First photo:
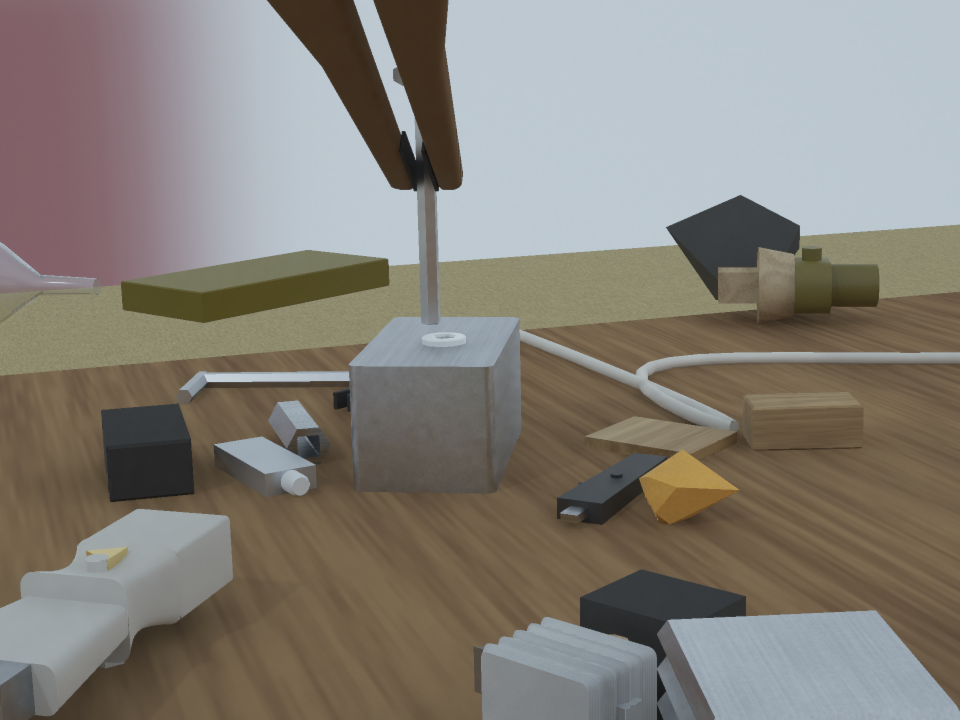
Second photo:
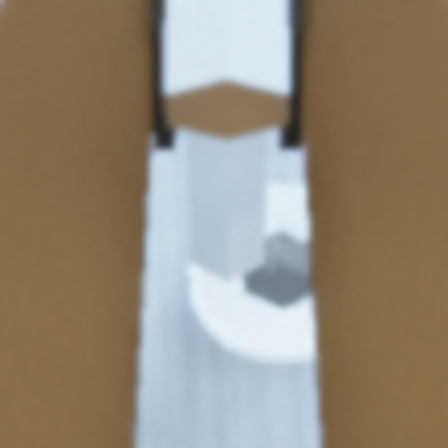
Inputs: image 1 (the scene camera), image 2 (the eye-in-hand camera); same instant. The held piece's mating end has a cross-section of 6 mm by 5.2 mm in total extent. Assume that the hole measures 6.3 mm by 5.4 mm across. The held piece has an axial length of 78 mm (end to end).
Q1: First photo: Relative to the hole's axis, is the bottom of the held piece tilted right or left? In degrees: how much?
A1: 0°

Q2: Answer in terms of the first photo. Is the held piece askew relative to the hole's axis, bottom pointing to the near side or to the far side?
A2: far side

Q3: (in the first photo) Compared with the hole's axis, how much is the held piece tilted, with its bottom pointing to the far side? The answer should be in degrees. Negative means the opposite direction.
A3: 2

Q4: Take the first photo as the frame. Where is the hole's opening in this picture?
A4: [443, 336]

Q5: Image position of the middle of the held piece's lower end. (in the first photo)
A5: [430, 323]

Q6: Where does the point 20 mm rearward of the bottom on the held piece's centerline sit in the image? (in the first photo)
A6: [428, 256]

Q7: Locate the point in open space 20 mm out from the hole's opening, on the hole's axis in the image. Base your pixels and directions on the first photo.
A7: [442, 269]

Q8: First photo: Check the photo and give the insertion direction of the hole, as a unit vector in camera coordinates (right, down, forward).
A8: [0.02, 0.98, 0.21]

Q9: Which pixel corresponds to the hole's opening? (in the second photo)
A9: [281, 265]

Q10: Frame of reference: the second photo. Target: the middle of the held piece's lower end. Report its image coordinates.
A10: [227, 244]

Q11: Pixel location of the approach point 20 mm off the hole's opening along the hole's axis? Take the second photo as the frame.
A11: [283, 131]

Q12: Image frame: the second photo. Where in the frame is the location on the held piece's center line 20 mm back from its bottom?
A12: [227, 118]

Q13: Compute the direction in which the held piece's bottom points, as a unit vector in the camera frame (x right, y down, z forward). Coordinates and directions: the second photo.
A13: [0.02, 0.54, 0.84]

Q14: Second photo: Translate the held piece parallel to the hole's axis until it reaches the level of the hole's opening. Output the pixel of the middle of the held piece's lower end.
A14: [228, 270]

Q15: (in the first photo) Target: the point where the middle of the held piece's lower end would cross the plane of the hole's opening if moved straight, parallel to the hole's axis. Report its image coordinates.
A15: [431, 336]

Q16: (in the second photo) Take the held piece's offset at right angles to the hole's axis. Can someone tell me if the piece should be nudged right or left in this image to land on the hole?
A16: It should be nudged right.

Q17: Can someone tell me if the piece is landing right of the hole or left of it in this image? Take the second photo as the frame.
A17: It's landing left of it.
